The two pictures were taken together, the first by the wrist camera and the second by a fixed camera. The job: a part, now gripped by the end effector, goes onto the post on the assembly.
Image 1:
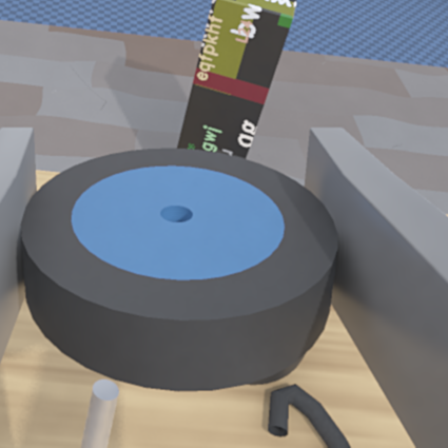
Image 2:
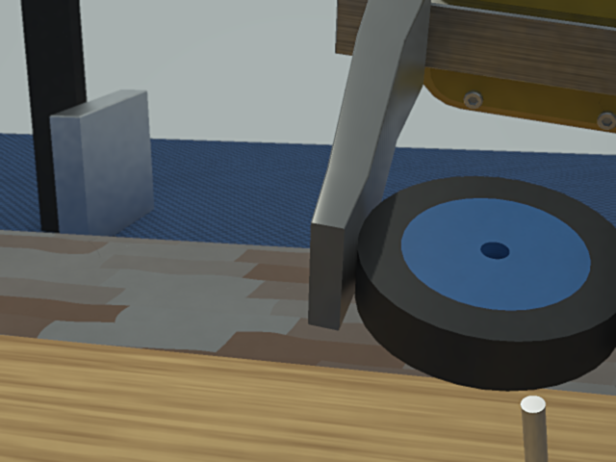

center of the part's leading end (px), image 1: (174,276)
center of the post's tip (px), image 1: (105,389)
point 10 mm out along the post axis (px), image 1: (115,343)
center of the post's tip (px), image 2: (533,404)
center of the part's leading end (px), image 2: (487,301)
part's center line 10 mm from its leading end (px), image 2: (493,258)
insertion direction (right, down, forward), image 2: [0.16, 0.81, 0.57]
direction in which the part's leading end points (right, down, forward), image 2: [-0.02, 0.81, 0.59]
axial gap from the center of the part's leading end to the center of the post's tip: 25.0 mm
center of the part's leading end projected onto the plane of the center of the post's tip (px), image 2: (495,400)
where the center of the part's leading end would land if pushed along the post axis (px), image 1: (146,397)
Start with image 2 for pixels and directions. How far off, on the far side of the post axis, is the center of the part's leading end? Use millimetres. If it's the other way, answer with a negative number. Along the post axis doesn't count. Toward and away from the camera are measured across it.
+1.6
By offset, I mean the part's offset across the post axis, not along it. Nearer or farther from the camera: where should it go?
nearer
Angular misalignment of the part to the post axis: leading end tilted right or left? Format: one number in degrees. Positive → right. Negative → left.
-11
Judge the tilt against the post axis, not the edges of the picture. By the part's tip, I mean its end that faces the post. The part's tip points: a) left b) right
a
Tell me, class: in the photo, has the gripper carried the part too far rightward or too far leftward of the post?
It has carried it too far leftward.
